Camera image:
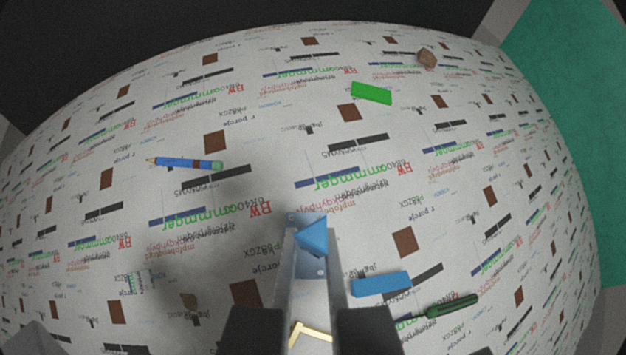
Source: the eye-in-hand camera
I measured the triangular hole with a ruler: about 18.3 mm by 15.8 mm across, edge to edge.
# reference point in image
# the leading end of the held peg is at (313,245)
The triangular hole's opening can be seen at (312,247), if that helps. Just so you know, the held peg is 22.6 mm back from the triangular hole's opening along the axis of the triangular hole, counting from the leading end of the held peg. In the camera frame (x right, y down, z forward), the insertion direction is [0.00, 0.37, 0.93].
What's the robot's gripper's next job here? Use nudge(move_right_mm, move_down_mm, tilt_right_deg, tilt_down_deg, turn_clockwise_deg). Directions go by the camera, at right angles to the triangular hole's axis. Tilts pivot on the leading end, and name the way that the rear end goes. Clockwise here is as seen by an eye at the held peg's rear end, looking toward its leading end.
nudge(0.0, 0.1, 0, 0, 0)
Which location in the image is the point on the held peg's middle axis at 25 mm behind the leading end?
(314,241)
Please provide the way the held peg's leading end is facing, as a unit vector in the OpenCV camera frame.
[0.00, 0.37, 0.93]
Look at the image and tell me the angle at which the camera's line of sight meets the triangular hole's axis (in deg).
4
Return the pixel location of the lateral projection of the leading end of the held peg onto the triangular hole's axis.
(313,245)
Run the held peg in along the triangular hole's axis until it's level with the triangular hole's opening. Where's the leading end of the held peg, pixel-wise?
(312,247)
